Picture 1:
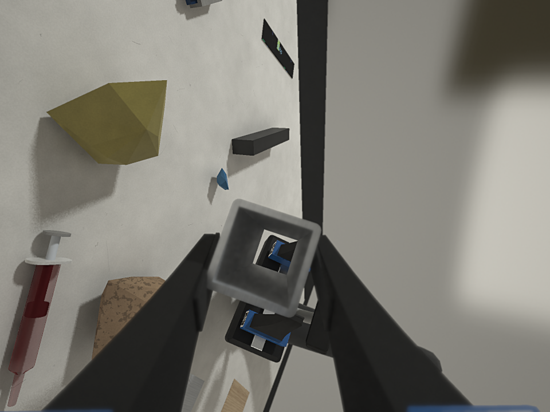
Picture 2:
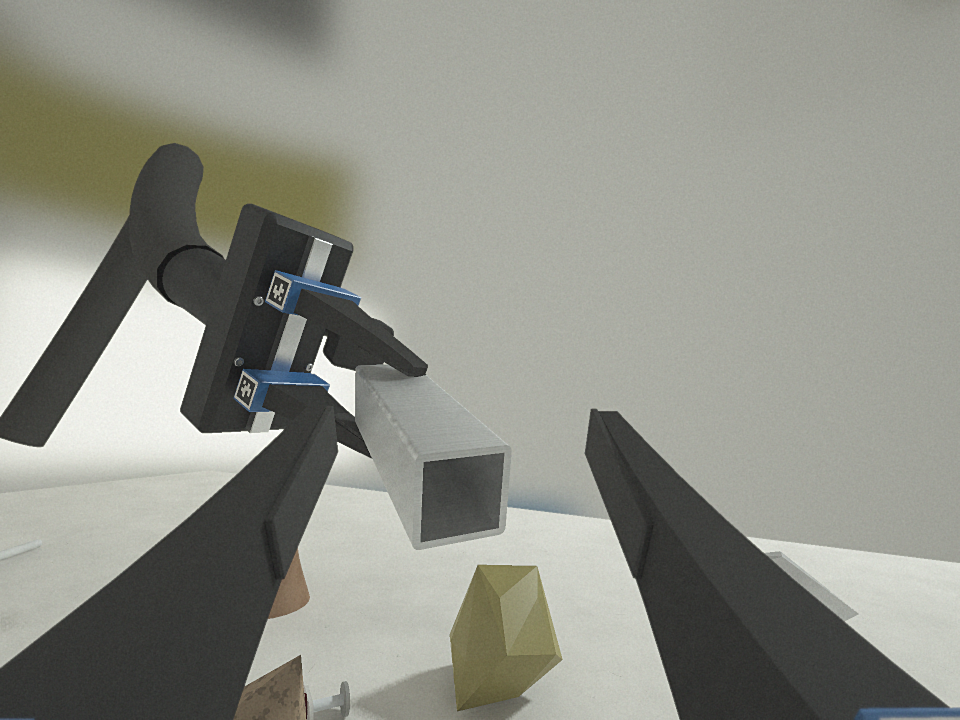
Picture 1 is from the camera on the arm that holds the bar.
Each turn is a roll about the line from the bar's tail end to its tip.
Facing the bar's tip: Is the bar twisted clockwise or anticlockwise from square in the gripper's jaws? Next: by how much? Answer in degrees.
Anticlockwise, 18°
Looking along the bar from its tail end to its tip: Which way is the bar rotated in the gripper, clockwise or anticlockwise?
Clockwise
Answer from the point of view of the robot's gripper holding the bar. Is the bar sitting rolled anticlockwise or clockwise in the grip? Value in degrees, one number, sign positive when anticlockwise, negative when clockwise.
-18
